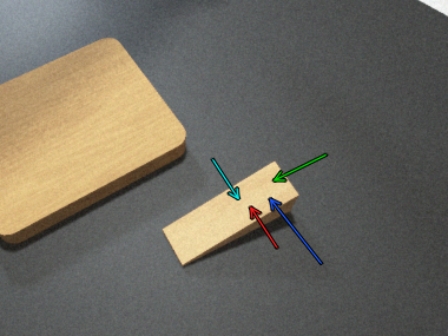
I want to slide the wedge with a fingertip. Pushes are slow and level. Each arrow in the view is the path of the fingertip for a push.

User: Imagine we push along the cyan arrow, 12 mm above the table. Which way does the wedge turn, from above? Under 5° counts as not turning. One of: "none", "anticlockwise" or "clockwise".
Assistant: none
